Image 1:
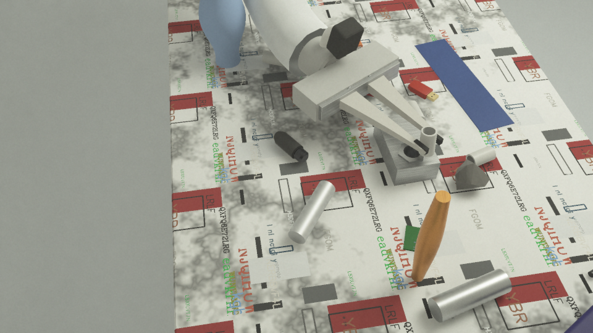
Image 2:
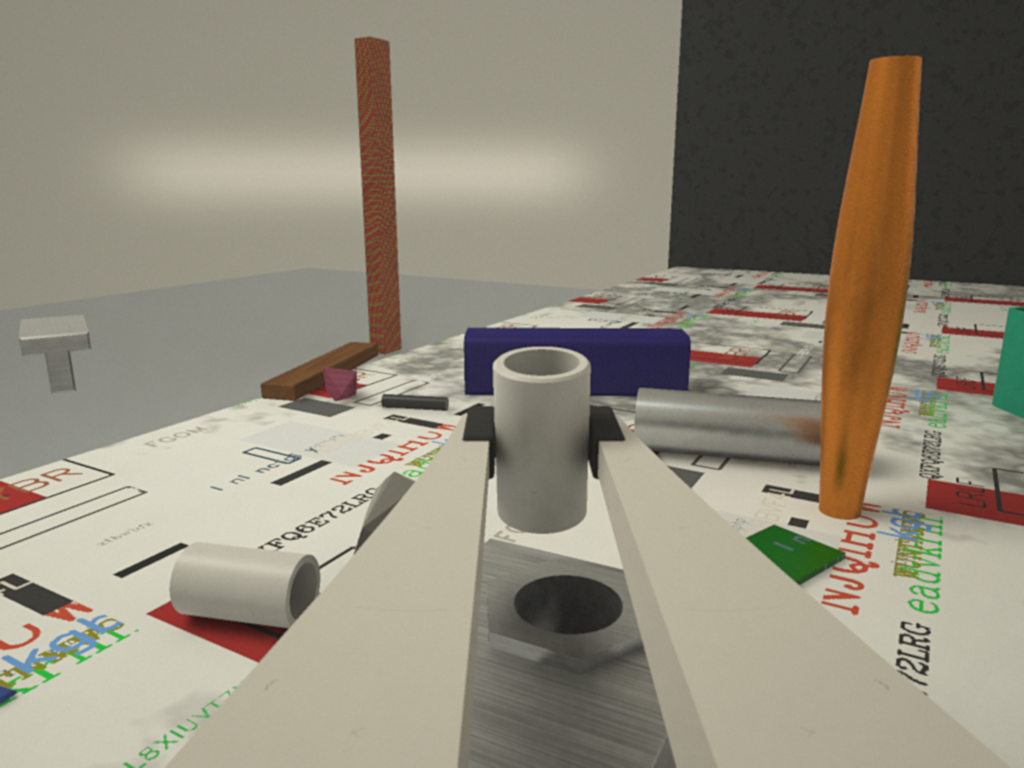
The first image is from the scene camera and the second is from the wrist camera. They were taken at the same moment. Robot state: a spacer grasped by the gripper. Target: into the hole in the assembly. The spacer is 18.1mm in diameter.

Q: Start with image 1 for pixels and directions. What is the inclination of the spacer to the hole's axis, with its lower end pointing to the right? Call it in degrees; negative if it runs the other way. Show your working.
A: Lower end at x=426, y=151
30 mm back along its center line: x=429, y=132
If it were straight, that would be at x=431, y=134
The difference has a component of 2.5 px to the left
At about 0.91 px/mm, that's 2.5 / 0.91 = 2.7 mm
Its back end leans asin(2.7 / 30) = 5° that way, so its lower end points to the right
Answer: 5
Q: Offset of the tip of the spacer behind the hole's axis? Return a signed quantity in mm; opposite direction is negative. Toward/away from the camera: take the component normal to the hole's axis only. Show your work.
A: Image 1: lower end at x=426, y=151, hole at x=412, y=151
Image 2: lower end at x=542, y=508, hole at x=568, y=602
Let g be the gap along the axis, d the offset away from image 1's camera, and s the offset to the right in image 1
s ≈ 16.3 mm
In image 1 it looks 3.2 mm out along the axis: 0.68 g + 0.73 d - 0.01 s = 3.2
In image 2 it looks 18.0 mm out along the axis: 0.85 g - 0.32 d + 0.41 s = 18.0
Solving: g = 11.1 mm, d = -5.8 mm
Answer: -5.8
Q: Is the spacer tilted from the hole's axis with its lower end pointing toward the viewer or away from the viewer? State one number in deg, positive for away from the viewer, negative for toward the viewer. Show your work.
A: Lower end at x=426, y=151
30 mm back along its center line: x=429, y=132
If it were straight, that would be at x=431, y=134
The difference has a component of 1.5 px away from the viewer
At about 0.63 px/mm, that's 1.5 / 0.63 = 2.4 mm
Its back end leans asin(2.4 / 30) = 5° that way, so its lower end points toward the viewer
Answer: -5
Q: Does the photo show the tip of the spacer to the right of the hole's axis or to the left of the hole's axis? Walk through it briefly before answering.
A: Lower end at x=426, y=151, hole at x=412, y=151
Gap along the axis ≈ 11.1 mm
Pushed straight in, it lands at x=424, y=158
Its miss has a component of 14.1 px to the right
Scale that way ≈ 0.86 px/mm
Offset = 14.1 / 0.86 = 16.4 mm
Answer: right
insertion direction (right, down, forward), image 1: [0.01, 0.64, 0.77]
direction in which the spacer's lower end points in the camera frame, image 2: [0.02, 0.93, 0.38]
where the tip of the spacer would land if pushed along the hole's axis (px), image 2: x=541, y=558
